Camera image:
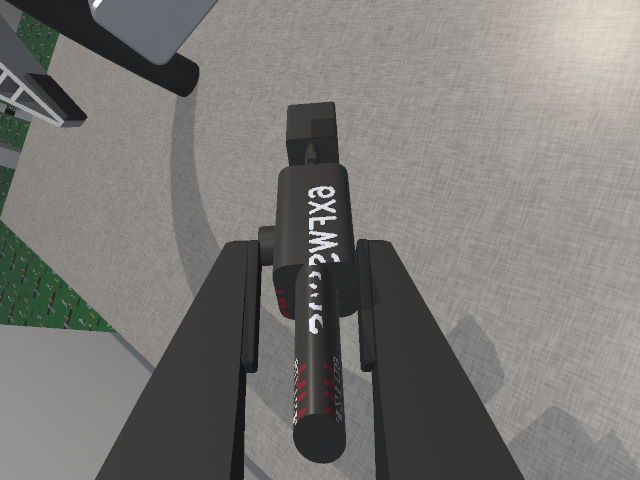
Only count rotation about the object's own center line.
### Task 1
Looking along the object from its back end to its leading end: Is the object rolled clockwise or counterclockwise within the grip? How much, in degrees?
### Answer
counterclockwise, 5 deg
